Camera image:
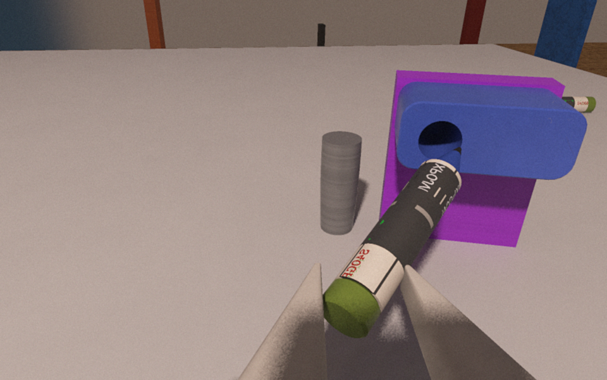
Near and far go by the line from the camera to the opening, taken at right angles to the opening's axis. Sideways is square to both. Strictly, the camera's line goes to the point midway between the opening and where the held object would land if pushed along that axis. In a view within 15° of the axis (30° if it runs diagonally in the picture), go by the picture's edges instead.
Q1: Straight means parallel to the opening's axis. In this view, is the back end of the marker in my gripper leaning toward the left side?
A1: Yes

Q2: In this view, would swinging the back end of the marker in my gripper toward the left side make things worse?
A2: Yes

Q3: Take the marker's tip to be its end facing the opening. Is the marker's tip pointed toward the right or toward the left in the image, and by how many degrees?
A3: Toward the right, 31°

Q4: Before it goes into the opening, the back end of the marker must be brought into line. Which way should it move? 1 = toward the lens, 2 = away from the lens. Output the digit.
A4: 1

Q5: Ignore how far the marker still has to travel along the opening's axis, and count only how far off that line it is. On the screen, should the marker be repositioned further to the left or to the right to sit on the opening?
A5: It should be repositioned further to the left.

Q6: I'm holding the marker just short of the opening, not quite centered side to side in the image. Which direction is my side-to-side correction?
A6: Leftward.
